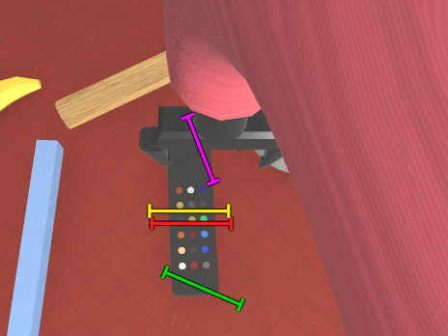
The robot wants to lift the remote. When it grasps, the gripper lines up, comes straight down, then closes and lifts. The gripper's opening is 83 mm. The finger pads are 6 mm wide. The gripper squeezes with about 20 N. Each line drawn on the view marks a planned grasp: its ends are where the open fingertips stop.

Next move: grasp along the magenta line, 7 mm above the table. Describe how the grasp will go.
A finger hits the remote on the way in.
